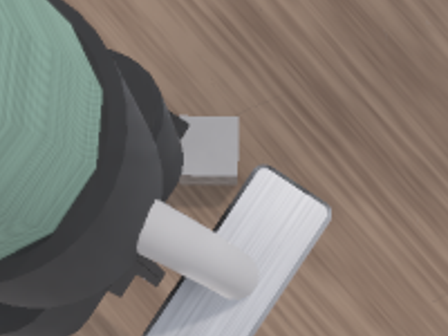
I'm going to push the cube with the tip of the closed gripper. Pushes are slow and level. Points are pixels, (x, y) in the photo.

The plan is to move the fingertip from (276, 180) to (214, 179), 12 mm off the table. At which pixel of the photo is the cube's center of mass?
(208, 151)

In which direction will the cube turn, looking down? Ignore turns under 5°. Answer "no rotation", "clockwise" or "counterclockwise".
clockwise
